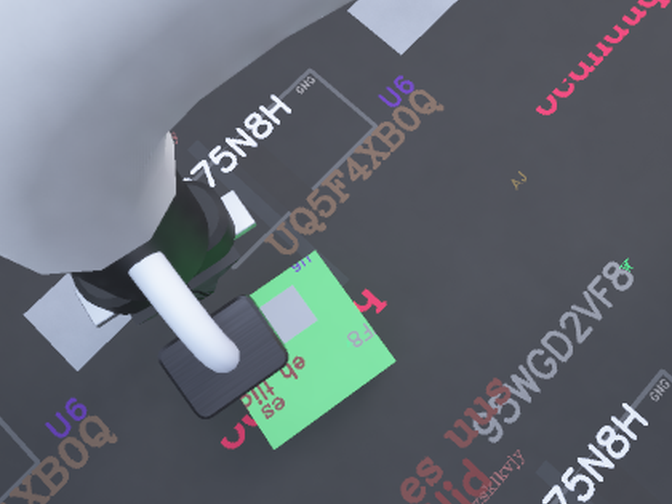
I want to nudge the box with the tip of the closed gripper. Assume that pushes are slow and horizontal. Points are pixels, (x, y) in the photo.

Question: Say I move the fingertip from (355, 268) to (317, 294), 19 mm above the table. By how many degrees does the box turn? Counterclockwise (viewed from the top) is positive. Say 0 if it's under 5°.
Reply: 8
